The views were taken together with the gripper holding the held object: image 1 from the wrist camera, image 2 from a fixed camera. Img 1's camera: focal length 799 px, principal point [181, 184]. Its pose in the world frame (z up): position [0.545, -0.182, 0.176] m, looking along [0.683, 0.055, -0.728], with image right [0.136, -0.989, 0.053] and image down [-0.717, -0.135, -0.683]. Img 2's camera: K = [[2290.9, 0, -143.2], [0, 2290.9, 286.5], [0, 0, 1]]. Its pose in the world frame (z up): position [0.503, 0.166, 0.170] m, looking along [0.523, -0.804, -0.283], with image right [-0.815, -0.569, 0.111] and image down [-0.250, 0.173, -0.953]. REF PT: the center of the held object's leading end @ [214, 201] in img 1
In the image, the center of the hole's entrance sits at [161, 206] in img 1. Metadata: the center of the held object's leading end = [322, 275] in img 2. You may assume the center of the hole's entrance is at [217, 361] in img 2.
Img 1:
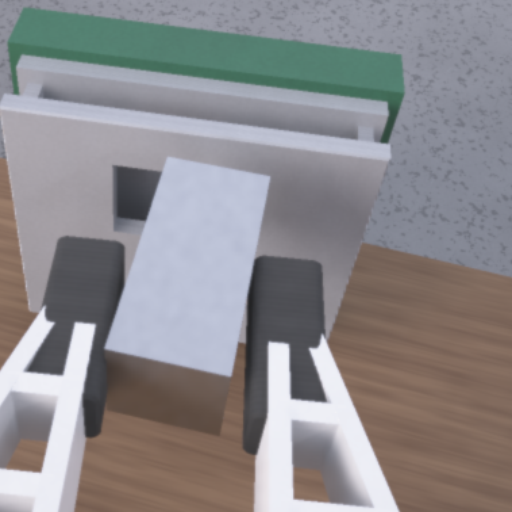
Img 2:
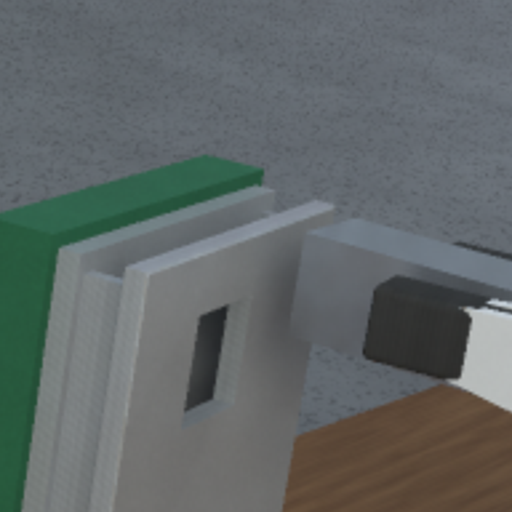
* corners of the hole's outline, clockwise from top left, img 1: [112, 164], [215, 178], [207, 244], [113, 231]
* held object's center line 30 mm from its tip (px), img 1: [176, 347]
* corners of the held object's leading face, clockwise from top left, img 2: [305, 232], [356, 217], [337, 317], [287, 335]
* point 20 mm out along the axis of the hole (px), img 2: [328, 395]
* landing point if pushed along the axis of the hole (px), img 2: [259, 259]
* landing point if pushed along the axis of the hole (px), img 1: [220, 156]
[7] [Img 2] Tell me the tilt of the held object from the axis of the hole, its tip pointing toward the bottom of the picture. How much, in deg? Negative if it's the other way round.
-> -1
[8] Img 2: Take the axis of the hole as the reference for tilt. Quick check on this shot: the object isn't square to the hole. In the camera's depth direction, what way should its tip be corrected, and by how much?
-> Toward the camera, 4°
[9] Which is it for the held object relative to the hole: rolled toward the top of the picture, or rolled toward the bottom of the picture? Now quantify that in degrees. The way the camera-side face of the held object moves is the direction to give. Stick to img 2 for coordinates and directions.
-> 0°
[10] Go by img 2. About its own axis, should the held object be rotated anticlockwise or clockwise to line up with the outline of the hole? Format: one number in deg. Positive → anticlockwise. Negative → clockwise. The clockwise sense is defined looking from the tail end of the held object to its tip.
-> 0
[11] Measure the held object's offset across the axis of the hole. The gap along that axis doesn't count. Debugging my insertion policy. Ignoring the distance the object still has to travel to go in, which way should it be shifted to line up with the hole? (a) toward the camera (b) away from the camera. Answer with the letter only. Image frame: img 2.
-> a
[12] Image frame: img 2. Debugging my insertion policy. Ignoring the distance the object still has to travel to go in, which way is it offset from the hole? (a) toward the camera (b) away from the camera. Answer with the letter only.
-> b
